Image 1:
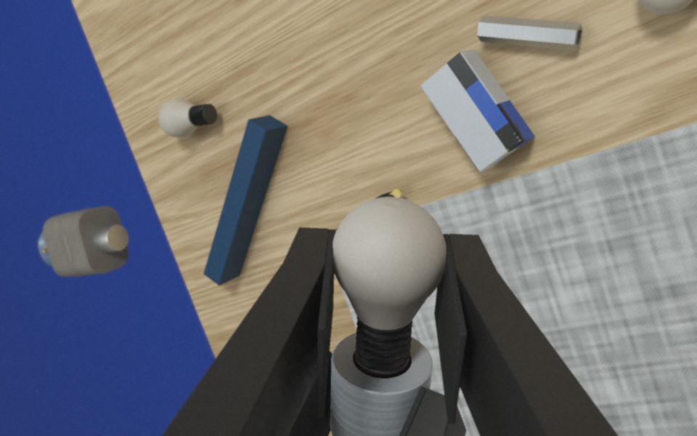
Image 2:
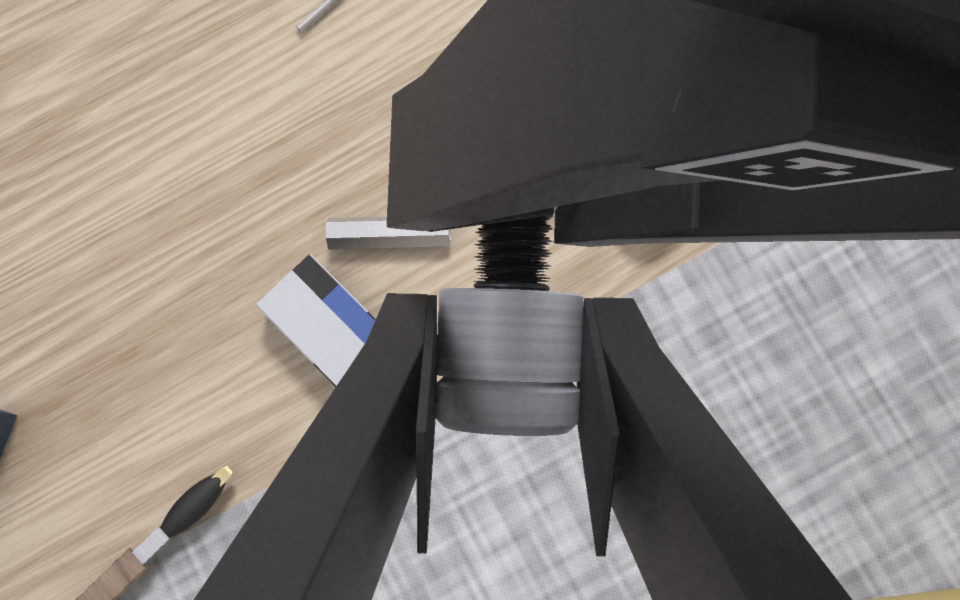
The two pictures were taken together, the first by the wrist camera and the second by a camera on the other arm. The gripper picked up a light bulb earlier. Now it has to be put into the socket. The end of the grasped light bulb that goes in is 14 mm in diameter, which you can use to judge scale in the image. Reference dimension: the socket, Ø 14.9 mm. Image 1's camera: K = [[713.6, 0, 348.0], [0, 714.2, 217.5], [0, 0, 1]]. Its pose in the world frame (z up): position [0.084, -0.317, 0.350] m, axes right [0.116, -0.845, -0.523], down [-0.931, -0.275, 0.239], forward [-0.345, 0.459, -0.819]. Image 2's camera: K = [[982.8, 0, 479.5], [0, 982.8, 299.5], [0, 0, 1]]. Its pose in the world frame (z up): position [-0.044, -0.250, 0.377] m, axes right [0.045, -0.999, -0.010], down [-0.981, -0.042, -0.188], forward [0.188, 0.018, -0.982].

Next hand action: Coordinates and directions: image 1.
It's lined up and straight, so push it straight in.
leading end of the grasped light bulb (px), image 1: (382, 357)
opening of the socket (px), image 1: (382, 358)
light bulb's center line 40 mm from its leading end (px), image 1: (391, 217)
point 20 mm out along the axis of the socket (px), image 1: (386, 292)
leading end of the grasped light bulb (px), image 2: (511, 290)
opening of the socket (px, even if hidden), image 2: (511, 292)
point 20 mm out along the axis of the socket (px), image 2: (516, 179)
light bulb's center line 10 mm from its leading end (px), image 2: (513, 233)
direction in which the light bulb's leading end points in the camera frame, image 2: [-0.04, 1.00, -0.03]
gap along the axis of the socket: 0 mm
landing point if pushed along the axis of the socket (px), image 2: (511, 292)
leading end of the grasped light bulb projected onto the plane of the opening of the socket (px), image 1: (382, 358)
